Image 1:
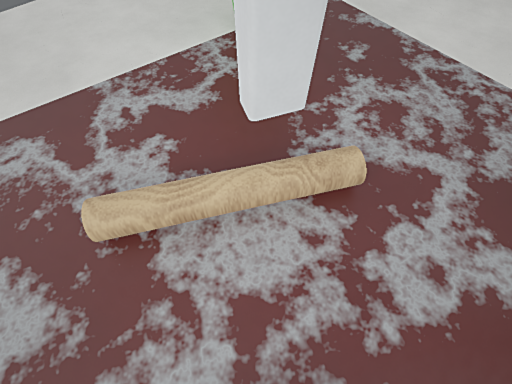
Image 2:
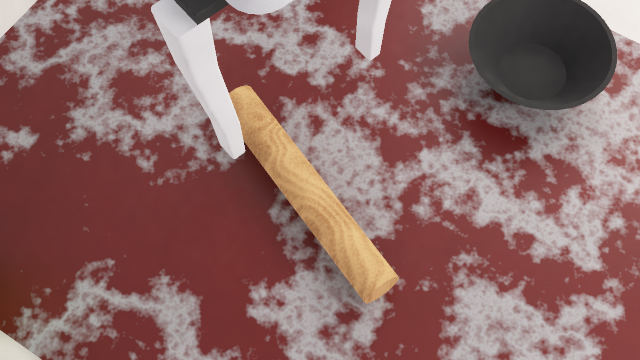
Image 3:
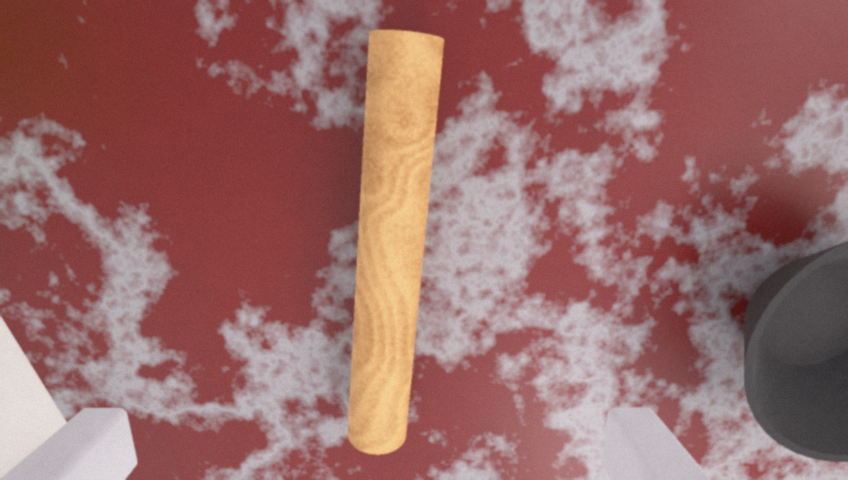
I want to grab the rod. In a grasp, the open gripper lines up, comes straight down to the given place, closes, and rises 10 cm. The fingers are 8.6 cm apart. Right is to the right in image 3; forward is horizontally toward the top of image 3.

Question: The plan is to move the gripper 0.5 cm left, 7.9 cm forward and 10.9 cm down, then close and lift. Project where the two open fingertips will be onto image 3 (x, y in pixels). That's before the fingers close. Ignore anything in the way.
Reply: [259, 42] and [500, 42]

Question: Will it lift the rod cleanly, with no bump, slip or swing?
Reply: Yes.

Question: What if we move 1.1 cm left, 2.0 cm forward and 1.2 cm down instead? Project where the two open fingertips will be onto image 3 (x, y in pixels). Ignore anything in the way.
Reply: [92, 311] and [536, 311]

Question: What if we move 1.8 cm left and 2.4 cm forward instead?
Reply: [1, 318] and [515, 317]

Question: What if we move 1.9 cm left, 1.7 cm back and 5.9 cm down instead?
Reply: [191, 354] and [467, 354]
